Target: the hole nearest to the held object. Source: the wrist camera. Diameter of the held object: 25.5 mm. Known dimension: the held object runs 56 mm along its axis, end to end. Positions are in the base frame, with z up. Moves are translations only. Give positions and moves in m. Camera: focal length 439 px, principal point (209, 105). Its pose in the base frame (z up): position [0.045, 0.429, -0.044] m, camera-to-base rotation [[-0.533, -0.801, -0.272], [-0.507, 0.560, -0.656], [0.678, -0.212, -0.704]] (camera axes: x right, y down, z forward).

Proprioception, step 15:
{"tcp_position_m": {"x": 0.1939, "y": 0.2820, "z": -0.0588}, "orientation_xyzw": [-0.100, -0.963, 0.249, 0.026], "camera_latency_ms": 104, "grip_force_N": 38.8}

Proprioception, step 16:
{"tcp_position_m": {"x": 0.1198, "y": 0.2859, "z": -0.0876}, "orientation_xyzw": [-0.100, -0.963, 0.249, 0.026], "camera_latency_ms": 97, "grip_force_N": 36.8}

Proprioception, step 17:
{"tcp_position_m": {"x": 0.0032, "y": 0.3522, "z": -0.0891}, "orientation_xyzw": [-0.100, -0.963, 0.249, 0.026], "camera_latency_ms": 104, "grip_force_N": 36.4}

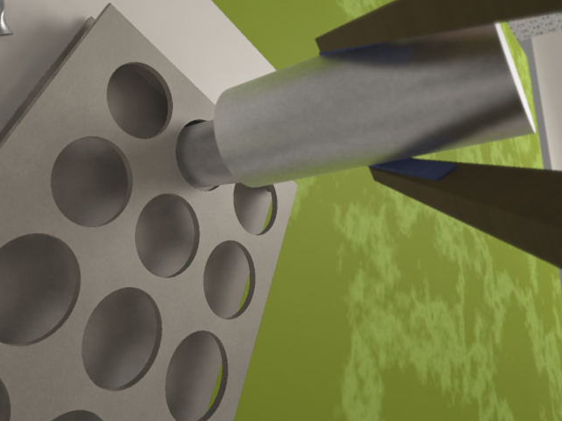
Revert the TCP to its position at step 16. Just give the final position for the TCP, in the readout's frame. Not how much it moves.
{"x": 0.1198, "y": 0.2859, "z": -0.0876}
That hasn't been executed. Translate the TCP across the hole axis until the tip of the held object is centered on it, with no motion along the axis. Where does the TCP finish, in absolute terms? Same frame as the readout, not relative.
{"x": 0.0057, "y": 0.3637, "z": -0.0891}
